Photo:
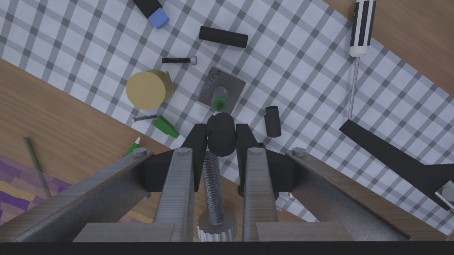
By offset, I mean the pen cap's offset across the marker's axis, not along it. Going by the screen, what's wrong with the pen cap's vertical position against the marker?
It's low
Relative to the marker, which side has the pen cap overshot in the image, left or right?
Right
